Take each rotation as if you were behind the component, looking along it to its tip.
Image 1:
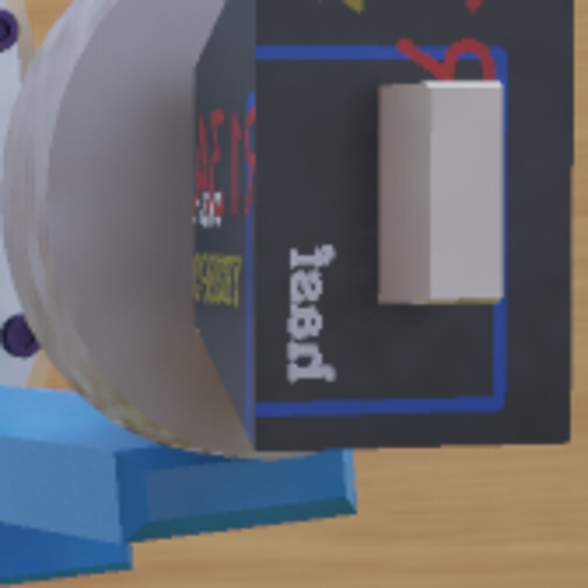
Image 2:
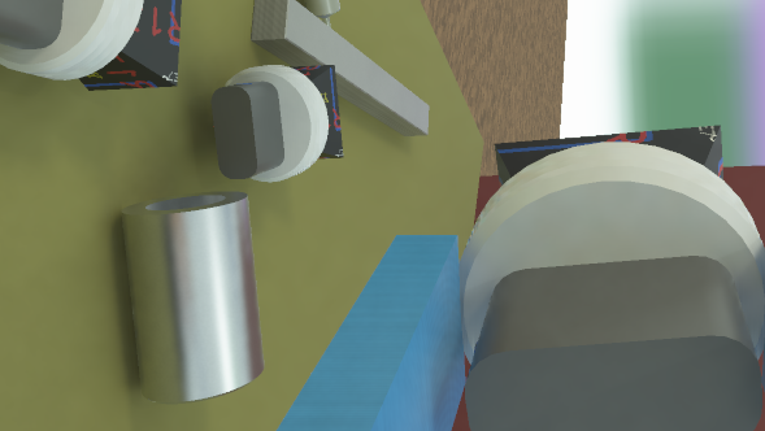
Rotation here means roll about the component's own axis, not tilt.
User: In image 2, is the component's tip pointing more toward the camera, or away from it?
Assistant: Away

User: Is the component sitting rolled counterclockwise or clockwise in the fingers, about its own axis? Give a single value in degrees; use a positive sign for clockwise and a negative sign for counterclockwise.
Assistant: -5
